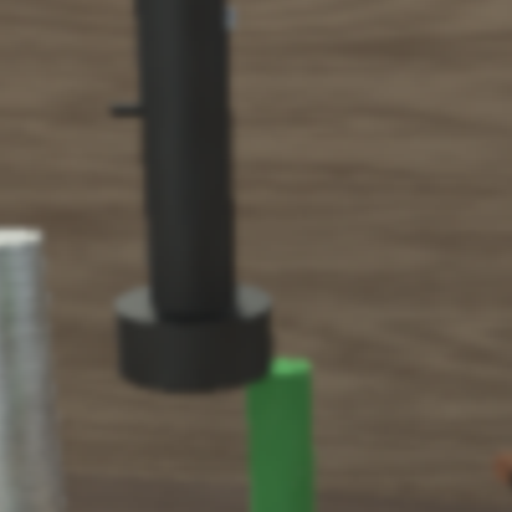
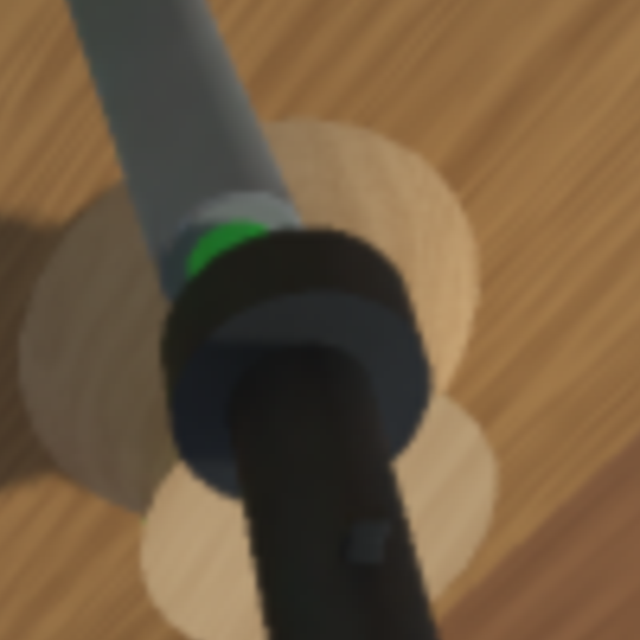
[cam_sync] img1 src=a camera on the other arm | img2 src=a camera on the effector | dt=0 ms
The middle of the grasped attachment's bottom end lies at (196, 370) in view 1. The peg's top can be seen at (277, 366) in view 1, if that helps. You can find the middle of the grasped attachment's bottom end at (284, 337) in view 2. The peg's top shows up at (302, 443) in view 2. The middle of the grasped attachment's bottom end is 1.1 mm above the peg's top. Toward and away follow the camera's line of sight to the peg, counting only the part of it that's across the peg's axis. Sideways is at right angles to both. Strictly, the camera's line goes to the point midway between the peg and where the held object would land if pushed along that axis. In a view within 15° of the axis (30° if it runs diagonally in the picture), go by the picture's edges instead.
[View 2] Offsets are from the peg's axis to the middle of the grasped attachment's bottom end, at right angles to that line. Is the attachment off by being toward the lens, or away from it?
Toward the lens, 12 mm.

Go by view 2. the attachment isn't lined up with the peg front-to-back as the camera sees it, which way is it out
forward, toward the camera

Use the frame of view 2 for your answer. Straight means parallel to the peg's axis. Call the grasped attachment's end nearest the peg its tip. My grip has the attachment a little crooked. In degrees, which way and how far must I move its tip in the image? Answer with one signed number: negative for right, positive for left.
5°

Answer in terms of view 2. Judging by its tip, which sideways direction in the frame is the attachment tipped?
Right

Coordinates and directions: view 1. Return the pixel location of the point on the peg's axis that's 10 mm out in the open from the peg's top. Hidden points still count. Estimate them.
(274, 293)

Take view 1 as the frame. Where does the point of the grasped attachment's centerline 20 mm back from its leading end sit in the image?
(190, 220)

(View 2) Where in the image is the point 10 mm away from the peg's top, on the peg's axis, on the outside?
(329, 515)

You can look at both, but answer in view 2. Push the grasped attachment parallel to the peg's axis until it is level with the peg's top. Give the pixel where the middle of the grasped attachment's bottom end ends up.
(281, 329)

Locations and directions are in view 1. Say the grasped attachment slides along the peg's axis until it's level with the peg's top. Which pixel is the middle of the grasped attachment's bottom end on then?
(196, 378)
